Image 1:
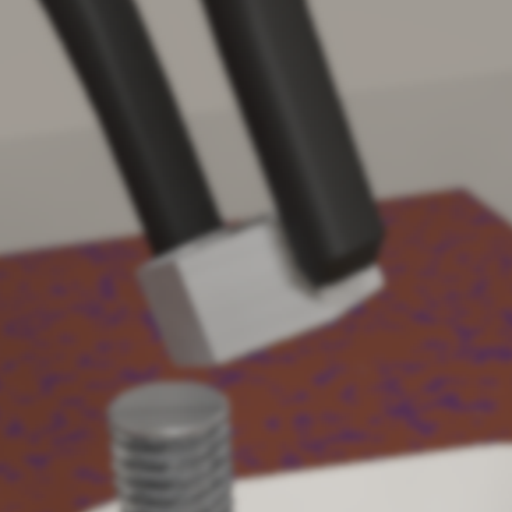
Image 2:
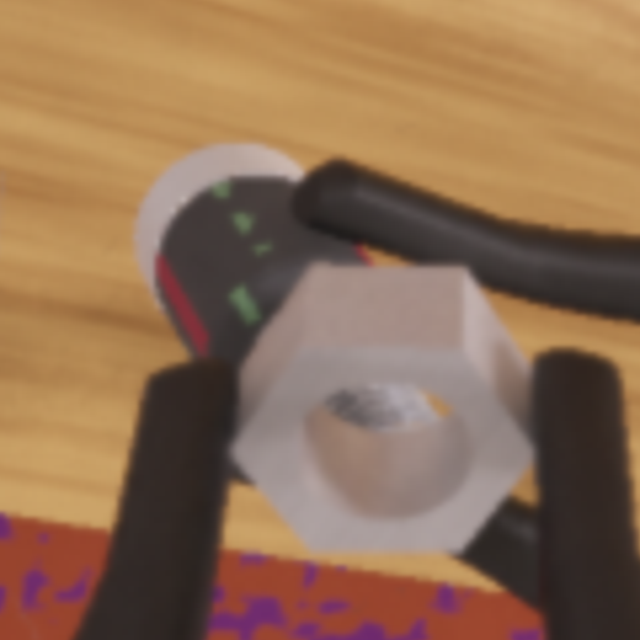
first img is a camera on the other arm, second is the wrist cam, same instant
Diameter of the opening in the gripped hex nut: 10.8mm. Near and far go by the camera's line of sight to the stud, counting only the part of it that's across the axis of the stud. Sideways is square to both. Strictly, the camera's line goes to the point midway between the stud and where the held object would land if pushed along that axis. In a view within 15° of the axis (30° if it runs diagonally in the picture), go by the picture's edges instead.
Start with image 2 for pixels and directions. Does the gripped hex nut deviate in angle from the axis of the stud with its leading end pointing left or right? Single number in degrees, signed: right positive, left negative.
23
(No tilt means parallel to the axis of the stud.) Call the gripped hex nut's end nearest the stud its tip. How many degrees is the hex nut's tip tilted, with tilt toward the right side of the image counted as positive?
23°
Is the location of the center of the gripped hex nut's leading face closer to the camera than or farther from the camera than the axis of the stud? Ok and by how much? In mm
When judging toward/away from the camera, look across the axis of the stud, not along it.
Closer, 10.6 mm
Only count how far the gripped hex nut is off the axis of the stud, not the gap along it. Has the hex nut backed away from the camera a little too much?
No
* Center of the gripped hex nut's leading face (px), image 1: x=277, y=327
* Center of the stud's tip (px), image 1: x=168, y=405
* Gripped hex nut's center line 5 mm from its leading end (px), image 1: x=255, y=269
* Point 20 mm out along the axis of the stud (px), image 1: x=146, y=146
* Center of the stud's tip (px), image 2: x=400, y=487
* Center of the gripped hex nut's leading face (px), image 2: x=388, y=366
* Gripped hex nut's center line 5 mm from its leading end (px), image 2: x=385, y=416
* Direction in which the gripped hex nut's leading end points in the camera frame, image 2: [-0.03, -0.58, 0.81]
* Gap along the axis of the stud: 3.5 mm
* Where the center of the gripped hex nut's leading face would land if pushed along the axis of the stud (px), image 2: x=371, y=344
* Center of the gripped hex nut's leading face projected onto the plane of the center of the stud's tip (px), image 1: x=279, y=367
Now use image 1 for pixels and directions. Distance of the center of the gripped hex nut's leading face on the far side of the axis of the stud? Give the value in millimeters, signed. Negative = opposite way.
6.5
